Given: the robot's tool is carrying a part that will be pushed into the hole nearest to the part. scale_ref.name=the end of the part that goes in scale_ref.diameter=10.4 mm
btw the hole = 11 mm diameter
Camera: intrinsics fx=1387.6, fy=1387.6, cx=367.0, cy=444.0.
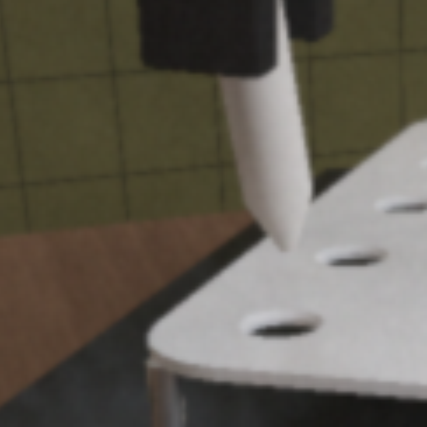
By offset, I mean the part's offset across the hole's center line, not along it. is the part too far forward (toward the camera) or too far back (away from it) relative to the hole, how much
too far back, 6.4 mm
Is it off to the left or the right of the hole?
right
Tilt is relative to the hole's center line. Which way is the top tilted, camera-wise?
Toward the camera.
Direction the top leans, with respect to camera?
Toward the camera.
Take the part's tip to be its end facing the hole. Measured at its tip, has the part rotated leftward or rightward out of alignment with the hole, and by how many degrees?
Rightward, 6°
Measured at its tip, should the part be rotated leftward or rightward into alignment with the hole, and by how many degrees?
Leftward, 6°
